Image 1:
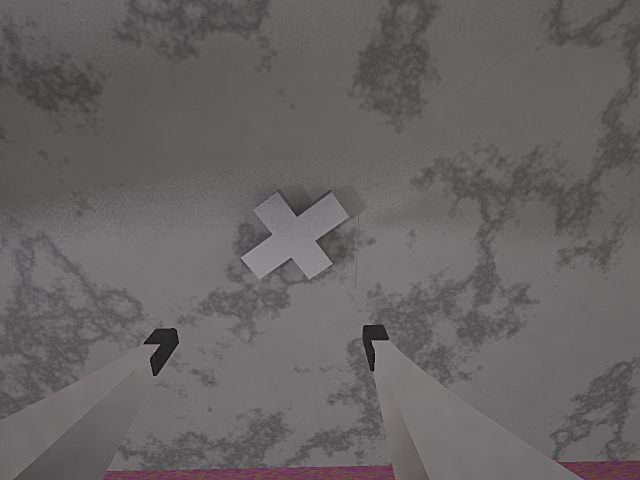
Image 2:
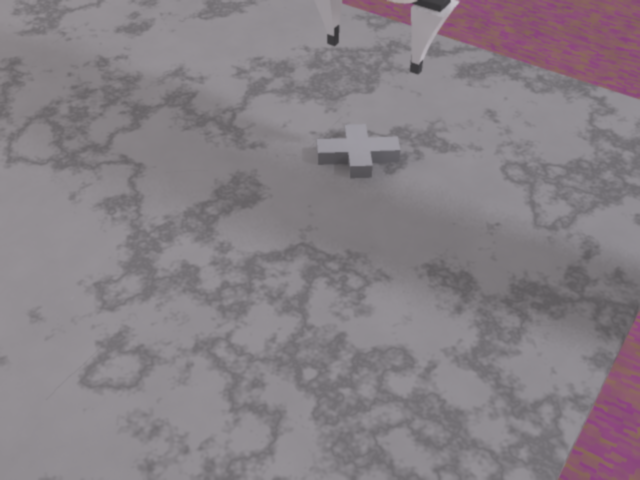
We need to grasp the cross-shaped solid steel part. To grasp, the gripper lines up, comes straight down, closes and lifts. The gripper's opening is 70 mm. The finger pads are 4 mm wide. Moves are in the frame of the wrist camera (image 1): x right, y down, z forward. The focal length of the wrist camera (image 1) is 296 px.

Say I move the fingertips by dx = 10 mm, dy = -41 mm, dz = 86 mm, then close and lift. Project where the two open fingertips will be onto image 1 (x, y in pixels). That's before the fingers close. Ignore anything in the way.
(254, 233) and (358, 232)

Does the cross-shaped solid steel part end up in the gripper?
Yes.
